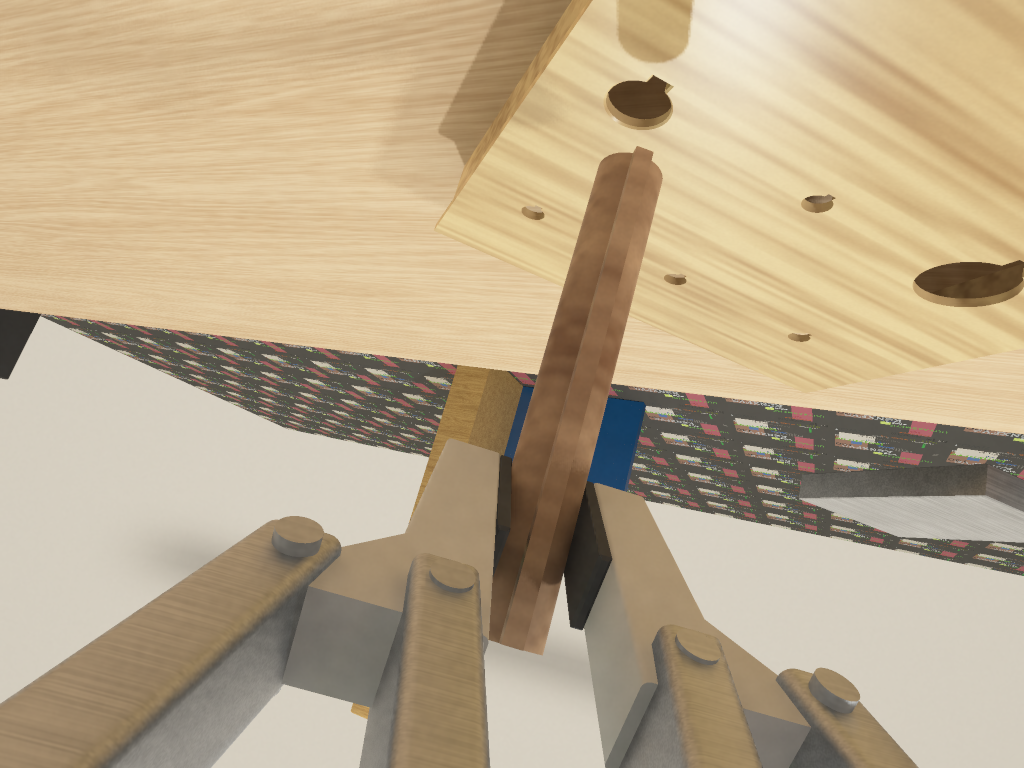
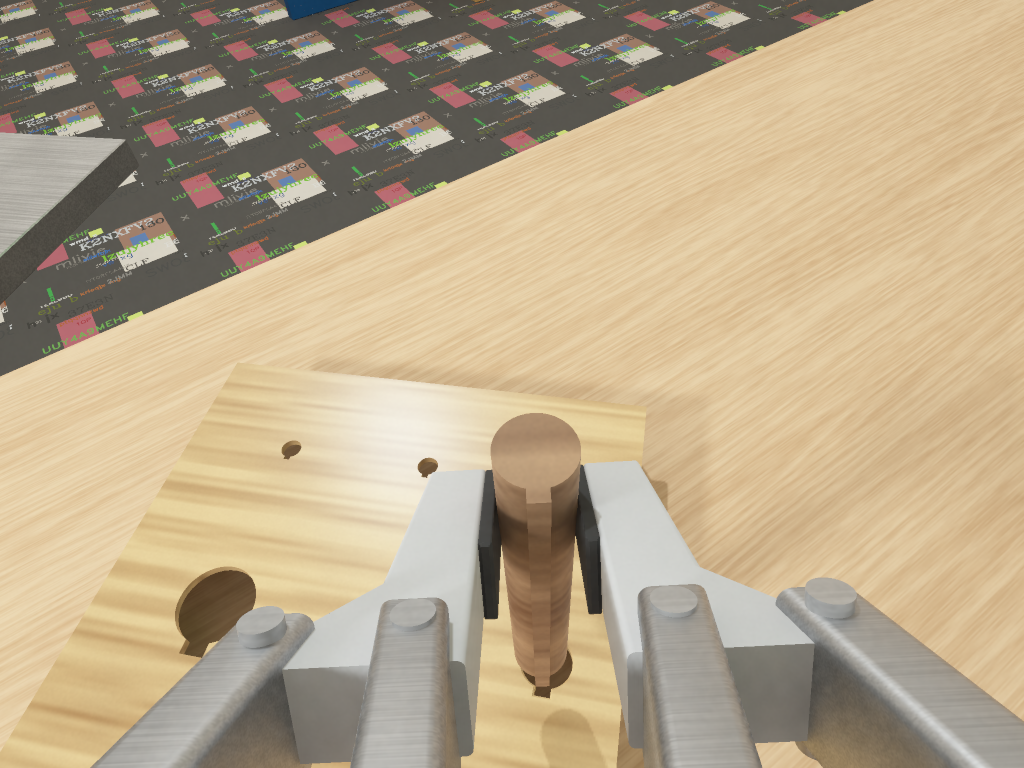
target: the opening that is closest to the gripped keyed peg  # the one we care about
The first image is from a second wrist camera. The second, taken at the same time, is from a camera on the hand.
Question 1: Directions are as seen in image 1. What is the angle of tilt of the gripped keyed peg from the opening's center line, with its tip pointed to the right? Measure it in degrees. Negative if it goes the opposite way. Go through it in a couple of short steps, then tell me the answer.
Tip at [630, 174]
50 mm back along its center line: [559, 433]
If it were straight, that would be at [562, 438]
The difference has a component of 4.1 px to the left
At about 6.35 px/mm, that's 4.1 / 6.35 = 0.6 mm
Its rear end leans asin(0.6 / 50) = 1° that way, so its tip points to the right
Answer: +1
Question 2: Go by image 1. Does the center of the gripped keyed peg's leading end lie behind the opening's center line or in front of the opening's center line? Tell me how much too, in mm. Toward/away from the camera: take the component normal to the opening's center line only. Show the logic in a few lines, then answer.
Image 1: tip at [630, 174], opening at [637, 106]
Image 2: tip at [540, 649], opening at [547, 661]
Let g be the gap along the axis, d the offset away from image 1's camera, and s the offset to the right in image 1
s ≈ 1.8 mm
In image 1 it looks 11.3 mm out along the axis: 0.77 g + 0.64 d - 0.01 s = 11.3
In image 2 it looks 2.6 mm out along the axis: 0.32 g + 0.93 d - 0.16 s = 2.6
Solving: g = 17.0 mm, d = -2.7 mm
Answer: In front, 2.7 mm
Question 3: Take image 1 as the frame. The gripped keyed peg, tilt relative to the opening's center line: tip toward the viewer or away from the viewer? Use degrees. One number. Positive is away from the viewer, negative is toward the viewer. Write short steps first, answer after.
Tip at [630, 174]
50 mm back along its center line: [559, 433]
If it were straight, that would be at [562, 438]
The difference has a component of 3.3 px toward the viewer
At about 1.4 px/mm, that's 3.3 / 1.4 = 2.4 mm
Its rear end leans asin(2.4 / 50) = 3° that way, so its tip points away from the viewer
Answer: +3
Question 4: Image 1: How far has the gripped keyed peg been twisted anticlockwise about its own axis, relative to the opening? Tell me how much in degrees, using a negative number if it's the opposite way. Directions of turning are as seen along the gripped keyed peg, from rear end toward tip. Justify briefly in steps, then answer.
Across its tip, its midline runs from [599, 163] to [660, 185]
Matched to the opening, that would run from [602, 159] to [656, 189]
So it's rolled about 13° anticlockwise
Answer: +13
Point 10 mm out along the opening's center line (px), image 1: [626, 149]
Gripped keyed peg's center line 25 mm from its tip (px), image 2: [539, 609]
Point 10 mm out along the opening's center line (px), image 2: [546, 646]
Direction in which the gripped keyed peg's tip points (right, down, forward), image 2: [0.04, 0.62, 0.78]
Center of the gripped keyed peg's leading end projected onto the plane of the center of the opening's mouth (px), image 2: [542, 674]
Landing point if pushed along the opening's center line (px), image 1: [649, 98]
